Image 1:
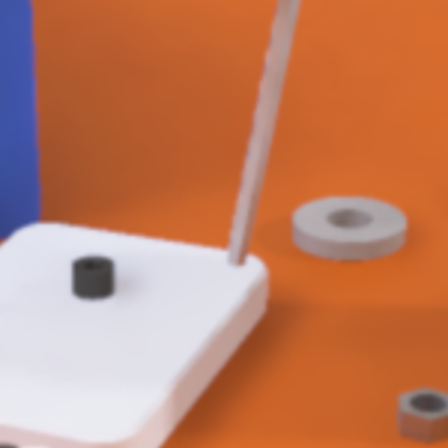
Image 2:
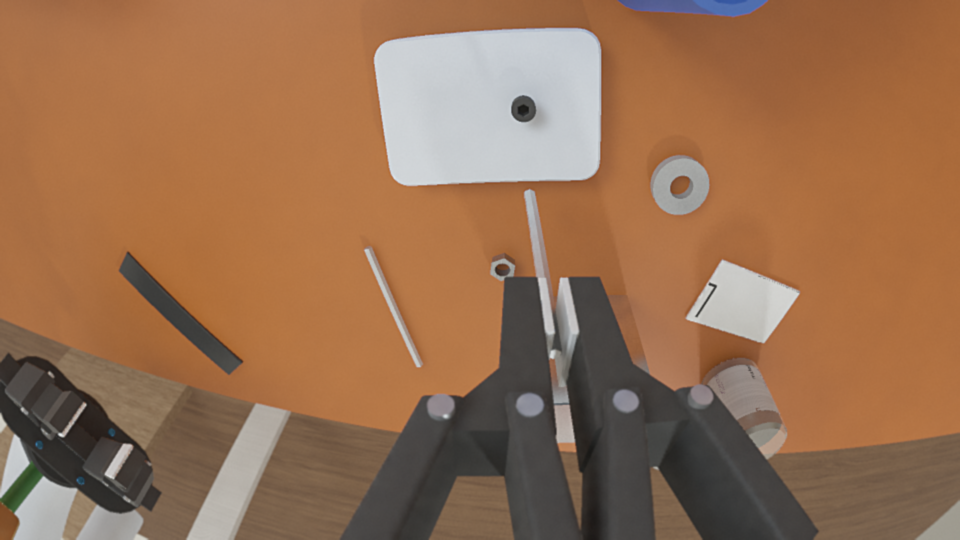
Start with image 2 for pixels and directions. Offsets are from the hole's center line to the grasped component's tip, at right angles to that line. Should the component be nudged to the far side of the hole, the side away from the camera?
No
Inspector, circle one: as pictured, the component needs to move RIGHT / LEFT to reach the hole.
Left
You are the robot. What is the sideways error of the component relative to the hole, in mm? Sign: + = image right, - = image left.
+1.1 mm
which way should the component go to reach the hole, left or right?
left
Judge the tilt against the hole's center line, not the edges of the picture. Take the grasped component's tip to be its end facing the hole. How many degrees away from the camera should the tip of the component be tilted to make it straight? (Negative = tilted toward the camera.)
9°
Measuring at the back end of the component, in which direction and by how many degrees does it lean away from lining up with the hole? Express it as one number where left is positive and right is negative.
-4°
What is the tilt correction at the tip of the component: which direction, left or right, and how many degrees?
Right, 4°
